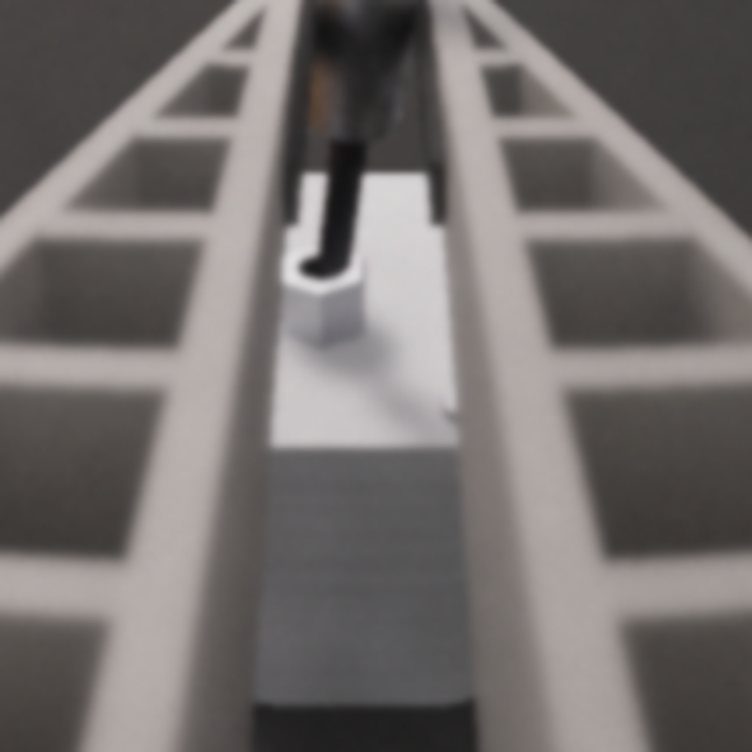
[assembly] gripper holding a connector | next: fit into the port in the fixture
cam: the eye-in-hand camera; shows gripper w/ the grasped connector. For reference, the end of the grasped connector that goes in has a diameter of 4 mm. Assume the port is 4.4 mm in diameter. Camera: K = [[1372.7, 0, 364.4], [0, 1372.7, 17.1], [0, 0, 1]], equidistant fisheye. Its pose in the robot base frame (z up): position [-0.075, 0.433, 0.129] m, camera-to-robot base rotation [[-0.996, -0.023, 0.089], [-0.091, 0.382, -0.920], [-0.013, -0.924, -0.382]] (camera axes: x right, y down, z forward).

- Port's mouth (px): (322, 267)
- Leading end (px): (333, 268)
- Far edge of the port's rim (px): (321, 256)
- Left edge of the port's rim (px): (302, 268)
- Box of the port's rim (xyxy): [302, 256, 342, 278]
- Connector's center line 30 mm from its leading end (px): (366, 8)
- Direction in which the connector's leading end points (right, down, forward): [-0.12, 0.91, 0.40]
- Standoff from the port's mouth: 2 mm
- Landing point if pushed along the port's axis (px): (333, 285)
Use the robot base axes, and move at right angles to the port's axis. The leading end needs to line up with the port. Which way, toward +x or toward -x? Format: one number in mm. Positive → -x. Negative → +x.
-2
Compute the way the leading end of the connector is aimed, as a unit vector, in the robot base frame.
[0.13, -0.01, -0.99]
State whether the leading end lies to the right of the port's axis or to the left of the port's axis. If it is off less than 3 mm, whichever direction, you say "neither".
neither
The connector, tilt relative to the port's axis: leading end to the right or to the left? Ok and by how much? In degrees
Left, 7.4°
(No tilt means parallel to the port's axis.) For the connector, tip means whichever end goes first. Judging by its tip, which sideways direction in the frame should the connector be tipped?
Right
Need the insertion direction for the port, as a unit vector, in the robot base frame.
[0.00, 0.00, -1.00]
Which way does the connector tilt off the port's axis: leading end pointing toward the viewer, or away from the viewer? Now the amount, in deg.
Away, 1.5°
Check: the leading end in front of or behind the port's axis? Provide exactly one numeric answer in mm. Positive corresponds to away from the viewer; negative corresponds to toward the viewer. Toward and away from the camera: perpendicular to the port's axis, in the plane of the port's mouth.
-4
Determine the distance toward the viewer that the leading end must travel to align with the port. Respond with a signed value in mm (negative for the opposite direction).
-4
